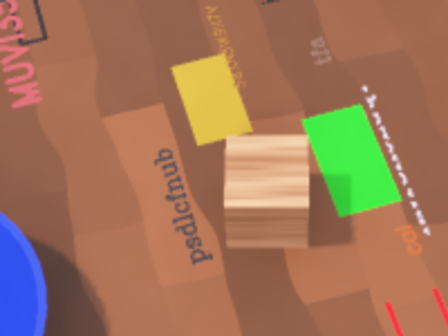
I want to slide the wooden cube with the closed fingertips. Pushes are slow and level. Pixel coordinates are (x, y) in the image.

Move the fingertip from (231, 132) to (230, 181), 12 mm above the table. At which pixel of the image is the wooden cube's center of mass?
(267, 192)

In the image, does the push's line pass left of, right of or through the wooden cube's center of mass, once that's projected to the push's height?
Left of it

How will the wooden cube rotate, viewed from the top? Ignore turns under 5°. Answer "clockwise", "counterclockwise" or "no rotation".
counterclockwise
